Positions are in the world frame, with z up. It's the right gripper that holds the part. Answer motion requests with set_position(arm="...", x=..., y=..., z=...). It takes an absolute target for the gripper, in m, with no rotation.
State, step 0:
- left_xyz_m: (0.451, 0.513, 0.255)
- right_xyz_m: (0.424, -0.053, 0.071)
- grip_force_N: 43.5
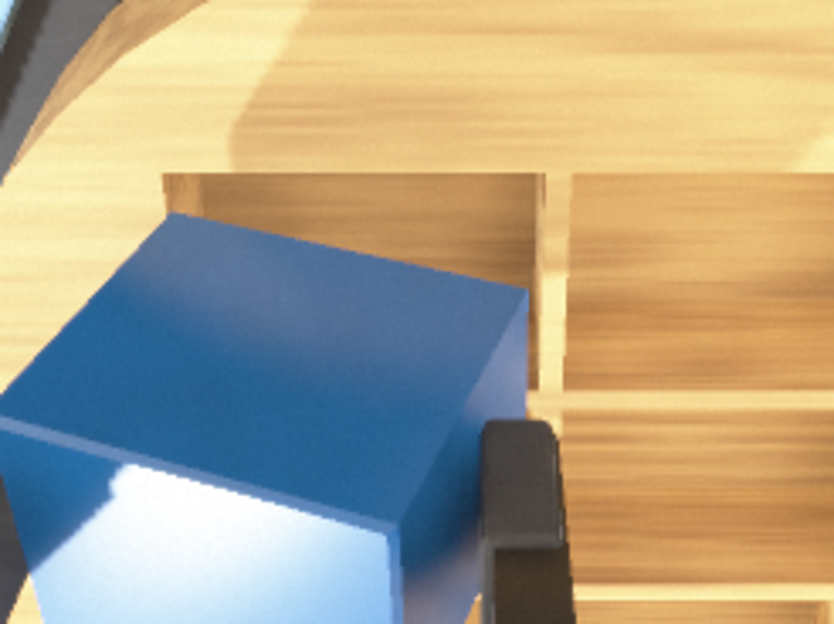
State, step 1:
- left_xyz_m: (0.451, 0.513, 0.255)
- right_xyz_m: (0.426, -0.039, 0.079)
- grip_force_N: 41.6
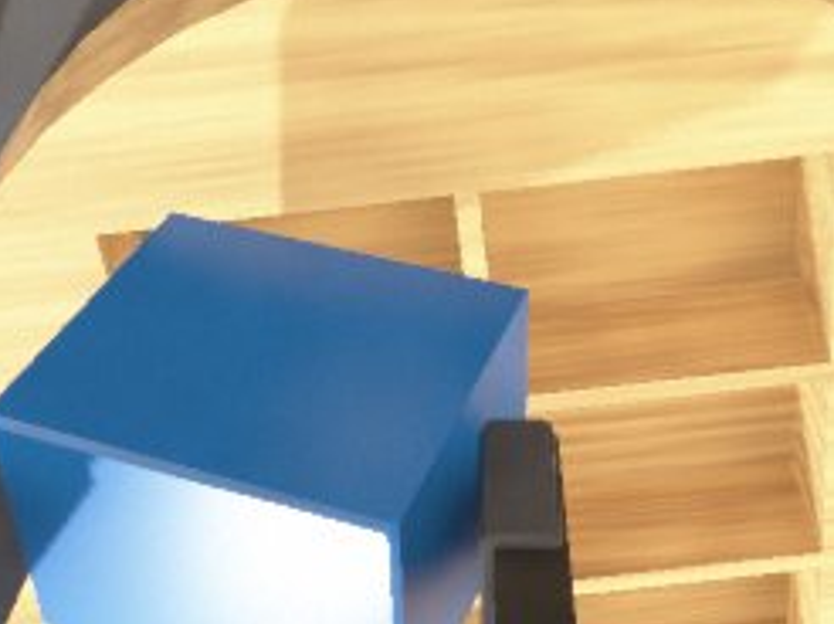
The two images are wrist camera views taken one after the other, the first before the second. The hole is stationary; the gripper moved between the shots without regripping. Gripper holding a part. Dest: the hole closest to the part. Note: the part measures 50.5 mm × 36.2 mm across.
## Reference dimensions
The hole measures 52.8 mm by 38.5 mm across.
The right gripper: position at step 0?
(0.424, -0.053, 0.071)
